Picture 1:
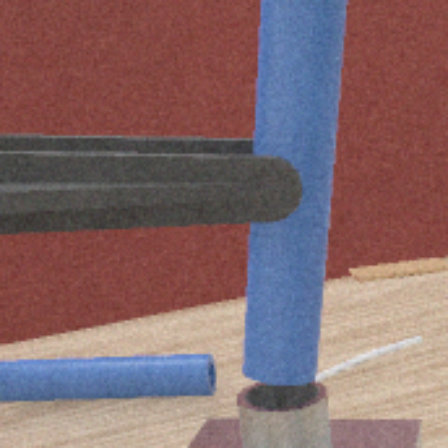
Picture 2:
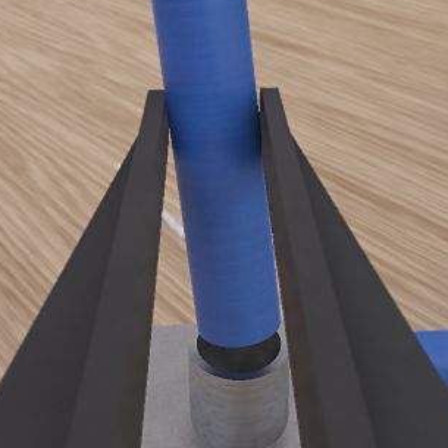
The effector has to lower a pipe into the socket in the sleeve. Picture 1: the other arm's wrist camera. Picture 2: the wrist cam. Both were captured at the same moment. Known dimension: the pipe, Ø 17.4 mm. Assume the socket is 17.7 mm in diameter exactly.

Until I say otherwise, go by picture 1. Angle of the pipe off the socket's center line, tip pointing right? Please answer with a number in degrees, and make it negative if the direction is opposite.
-9.4

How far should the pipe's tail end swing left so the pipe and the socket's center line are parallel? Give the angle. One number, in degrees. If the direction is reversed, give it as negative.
9.4

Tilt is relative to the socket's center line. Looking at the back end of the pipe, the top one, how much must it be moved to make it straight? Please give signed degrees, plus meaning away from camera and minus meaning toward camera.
-3.0°

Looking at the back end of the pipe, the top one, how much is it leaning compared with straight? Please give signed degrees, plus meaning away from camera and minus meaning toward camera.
+3.0°

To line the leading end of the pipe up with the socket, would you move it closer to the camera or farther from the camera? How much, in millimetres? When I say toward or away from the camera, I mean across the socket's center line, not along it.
0 mm
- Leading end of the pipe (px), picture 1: [279, 373]
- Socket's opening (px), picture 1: [282, 394]
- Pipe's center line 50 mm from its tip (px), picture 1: [294, 151]
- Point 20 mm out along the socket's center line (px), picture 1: [273, 312]
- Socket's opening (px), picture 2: [238, 342]
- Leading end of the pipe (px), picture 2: [239, 322]
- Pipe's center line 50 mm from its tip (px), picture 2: [210, 89]
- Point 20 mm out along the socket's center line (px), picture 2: [238, 262]
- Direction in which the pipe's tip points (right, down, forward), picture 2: [0.12, 0.96, 0.26]
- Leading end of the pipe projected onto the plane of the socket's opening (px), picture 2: [239, 342]
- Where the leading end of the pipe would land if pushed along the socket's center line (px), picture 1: [281, 394]
